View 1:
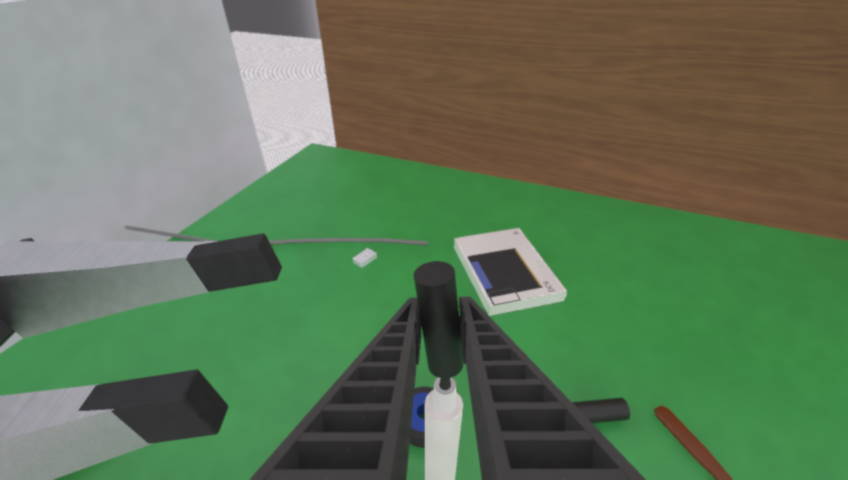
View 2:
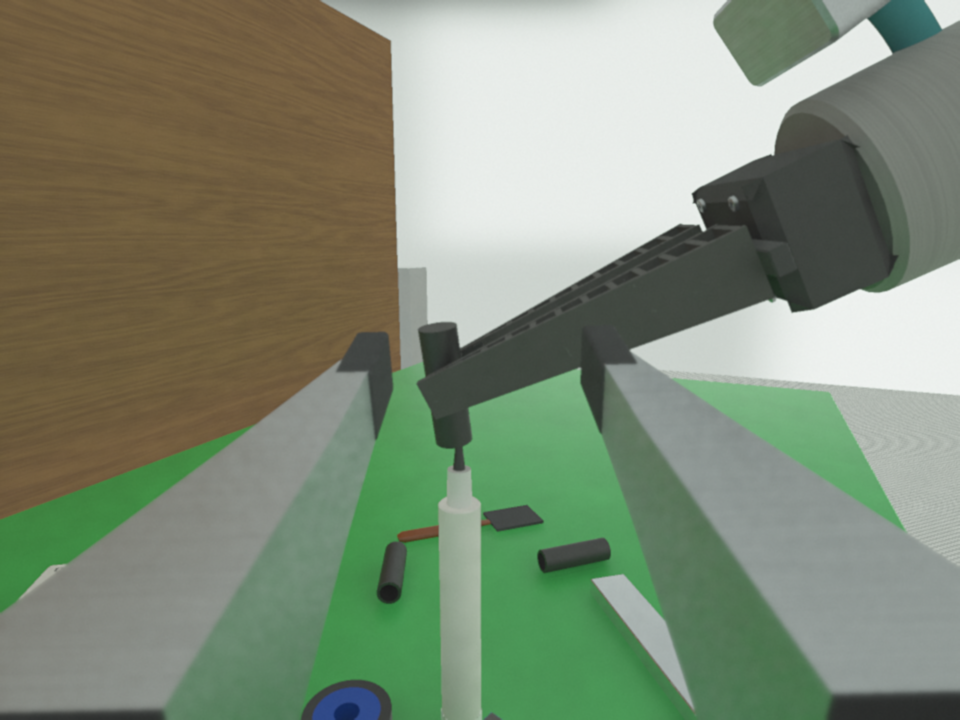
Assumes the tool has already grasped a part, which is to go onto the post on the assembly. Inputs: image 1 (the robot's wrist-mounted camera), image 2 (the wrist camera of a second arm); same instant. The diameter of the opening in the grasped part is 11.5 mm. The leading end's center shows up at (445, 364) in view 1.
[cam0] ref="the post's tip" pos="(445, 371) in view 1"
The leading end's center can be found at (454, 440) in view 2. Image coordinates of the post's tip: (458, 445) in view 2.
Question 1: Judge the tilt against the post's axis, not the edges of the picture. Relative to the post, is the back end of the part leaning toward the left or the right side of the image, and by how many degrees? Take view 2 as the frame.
Toward the left side, 7.1 degrees
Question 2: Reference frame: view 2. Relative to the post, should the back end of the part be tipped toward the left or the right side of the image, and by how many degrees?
Toward the right side, 7.1 degrees
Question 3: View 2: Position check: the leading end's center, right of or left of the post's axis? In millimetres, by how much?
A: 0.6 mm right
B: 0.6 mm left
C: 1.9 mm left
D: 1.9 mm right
C
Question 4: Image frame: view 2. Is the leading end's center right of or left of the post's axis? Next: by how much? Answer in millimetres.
1.9 mm left
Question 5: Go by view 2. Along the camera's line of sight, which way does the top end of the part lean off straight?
Toward the camera
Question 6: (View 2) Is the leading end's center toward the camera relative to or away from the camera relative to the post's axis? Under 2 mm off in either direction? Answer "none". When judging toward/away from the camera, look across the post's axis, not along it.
none
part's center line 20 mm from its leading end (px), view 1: (441, 330)
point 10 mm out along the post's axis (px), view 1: (446, 357)
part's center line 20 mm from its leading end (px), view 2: (447, 395)
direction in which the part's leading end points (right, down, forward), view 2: [0.12, 0.94, 0.31]
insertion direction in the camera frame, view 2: [0.00, 0.98, 0.20]
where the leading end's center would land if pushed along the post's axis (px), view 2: (454, 445)
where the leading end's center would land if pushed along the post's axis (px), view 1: (445, 367)
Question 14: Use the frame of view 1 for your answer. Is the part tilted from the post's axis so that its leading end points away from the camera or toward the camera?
toward
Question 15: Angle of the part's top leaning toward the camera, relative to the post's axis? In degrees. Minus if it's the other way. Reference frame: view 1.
-5.9
